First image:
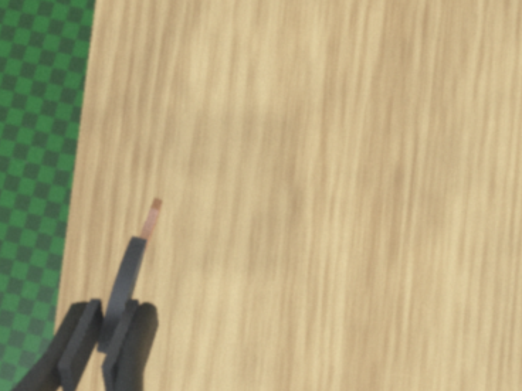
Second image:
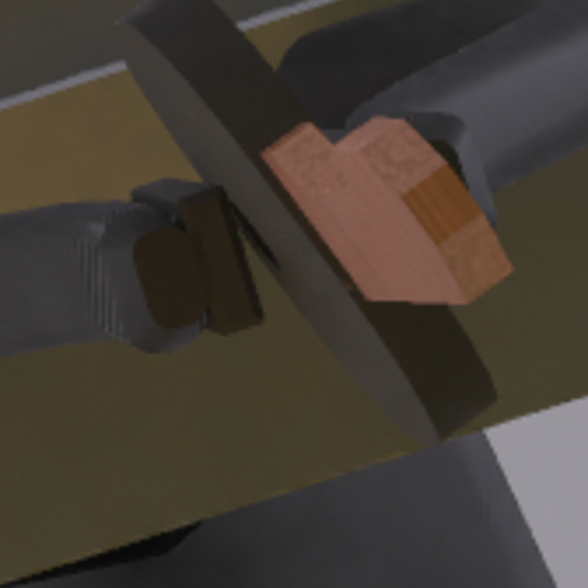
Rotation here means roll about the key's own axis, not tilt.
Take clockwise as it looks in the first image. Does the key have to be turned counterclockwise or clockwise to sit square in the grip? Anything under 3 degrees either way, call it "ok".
counterclockwise

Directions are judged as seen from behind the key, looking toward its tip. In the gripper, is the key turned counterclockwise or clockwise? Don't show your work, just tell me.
clockwise
